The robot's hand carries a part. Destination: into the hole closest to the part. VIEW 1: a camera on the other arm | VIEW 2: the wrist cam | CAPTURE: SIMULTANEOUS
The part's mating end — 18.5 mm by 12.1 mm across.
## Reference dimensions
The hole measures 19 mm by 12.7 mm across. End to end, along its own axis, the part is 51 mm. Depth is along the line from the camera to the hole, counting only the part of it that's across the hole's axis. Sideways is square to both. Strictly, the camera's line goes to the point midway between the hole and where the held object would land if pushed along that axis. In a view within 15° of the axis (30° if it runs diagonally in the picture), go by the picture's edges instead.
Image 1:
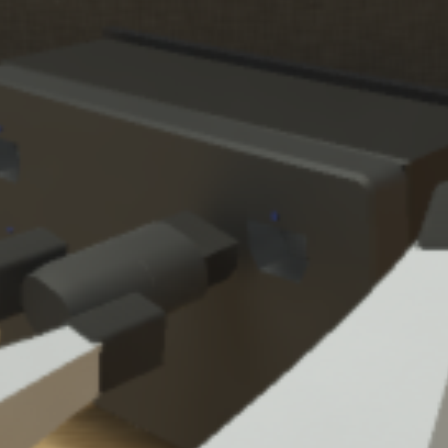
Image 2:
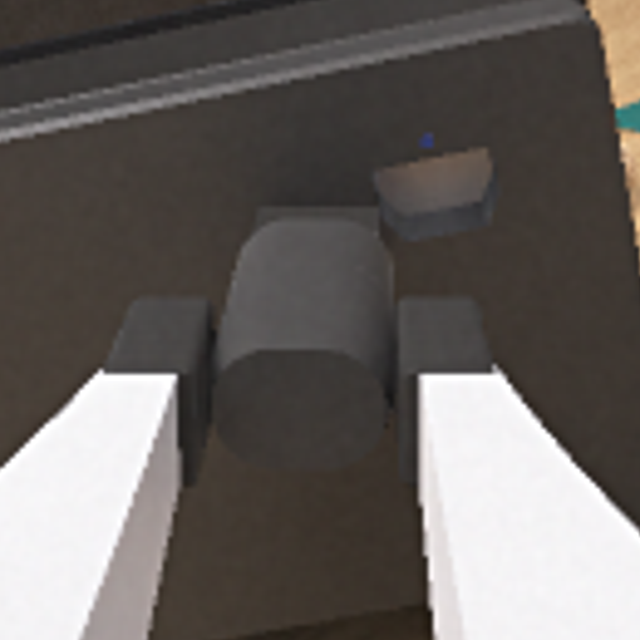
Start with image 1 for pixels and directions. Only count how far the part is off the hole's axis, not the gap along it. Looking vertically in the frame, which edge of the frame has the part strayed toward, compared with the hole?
The top edge
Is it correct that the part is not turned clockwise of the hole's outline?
No
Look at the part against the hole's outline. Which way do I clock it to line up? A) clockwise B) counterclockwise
B
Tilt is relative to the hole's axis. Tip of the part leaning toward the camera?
Yes
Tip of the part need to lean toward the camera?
No
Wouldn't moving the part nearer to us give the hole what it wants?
Yes
